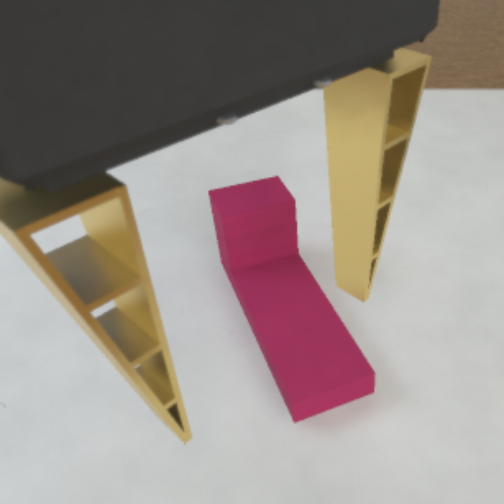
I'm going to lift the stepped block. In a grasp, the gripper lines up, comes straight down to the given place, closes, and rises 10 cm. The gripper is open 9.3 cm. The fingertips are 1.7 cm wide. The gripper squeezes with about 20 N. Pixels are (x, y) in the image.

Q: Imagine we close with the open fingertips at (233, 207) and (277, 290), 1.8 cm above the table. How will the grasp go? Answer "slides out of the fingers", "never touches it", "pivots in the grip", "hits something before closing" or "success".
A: success
